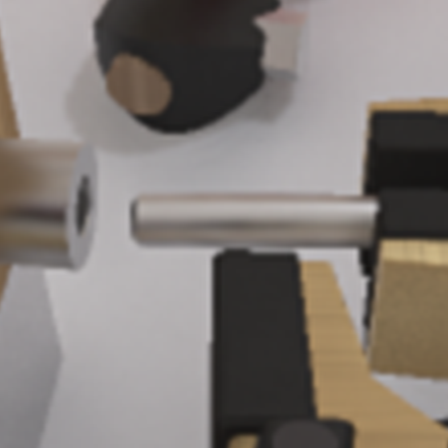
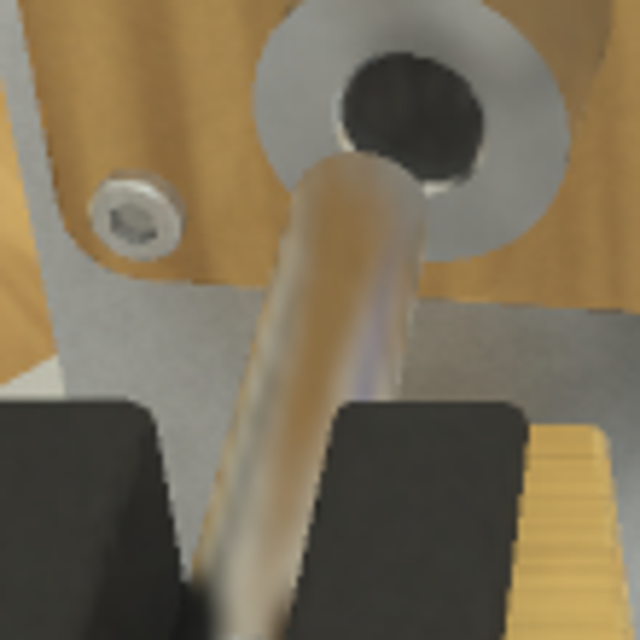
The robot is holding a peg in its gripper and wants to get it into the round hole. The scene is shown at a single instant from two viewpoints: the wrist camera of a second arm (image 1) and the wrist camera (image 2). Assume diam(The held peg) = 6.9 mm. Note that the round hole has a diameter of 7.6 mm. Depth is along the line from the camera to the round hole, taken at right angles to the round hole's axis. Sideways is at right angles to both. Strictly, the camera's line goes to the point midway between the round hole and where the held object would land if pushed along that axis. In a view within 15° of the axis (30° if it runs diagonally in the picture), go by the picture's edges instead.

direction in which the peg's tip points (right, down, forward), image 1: [-1.00, -0.01, 0.05]
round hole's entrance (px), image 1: (83,206)
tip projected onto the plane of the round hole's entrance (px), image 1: (82,216)
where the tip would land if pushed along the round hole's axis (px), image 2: (392,137)
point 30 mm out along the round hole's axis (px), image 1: (315,224)
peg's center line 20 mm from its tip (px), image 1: (287,221)

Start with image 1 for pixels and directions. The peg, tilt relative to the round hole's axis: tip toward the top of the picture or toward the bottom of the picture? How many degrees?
4 degrees down

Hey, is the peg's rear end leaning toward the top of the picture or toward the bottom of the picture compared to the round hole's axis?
up
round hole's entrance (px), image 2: (410,124)

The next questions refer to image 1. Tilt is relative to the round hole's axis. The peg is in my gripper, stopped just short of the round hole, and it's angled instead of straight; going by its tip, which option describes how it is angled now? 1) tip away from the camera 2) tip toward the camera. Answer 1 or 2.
2
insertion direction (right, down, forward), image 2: [0.10, -0.63, 0.77]
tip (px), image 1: (131,220)
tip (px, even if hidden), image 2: (364,201)

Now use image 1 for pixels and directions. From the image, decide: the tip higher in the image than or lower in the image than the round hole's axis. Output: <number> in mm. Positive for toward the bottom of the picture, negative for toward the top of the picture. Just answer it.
1

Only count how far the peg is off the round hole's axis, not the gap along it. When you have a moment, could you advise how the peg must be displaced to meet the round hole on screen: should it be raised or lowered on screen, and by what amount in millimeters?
Raised, 1 mm
